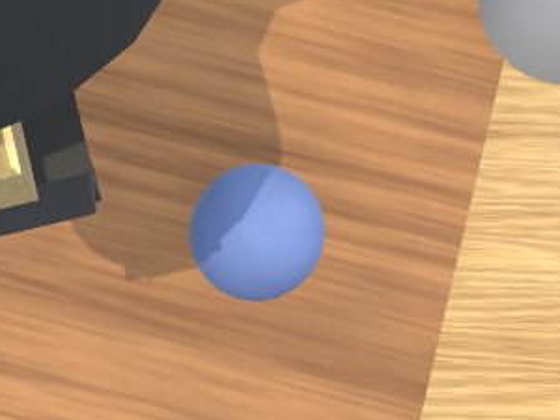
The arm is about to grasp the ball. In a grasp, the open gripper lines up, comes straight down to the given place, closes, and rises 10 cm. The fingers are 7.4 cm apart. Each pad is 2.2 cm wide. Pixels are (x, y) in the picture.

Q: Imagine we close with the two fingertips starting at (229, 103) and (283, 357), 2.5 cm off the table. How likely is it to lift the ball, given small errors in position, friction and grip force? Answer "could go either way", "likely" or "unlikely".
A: could go either way
